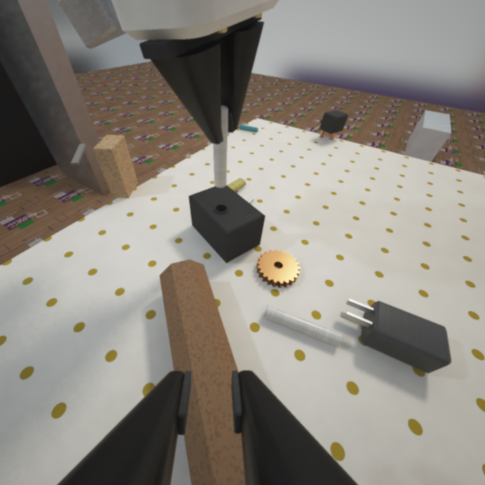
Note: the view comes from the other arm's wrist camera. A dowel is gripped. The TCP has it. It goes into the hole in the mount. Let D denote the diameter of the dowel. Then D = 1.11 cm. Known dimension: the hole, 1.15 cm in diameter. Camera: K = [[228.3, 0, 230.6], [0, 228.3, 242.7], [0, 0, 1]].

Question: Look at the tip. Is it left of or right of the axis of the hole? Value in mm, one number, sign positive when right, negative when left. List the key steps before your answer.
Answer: Tip at (220, 184), hole at (221, 208)
Gap along the axis ≈ 27.4 mm
Pushed straight in, it lands at (220, 209)
Its miss has a component of 0.9 px left
Scale that way ≈ 1.04 px/mm
Offset = 0.9 / 1.04 = 0.9 mm
Final answer: -0.9
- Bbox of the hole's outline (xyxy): [215, 204, 227, 211]
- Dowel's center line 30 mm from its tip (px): (220, 151)
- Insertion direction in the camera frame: [-0.03, 0.69, 0.73]
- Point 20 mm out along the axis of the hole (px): (221, 190)
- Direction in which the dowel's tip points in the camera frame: [-0.03, 0.68, 0.73]
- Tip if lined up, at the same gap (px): (221, 183)
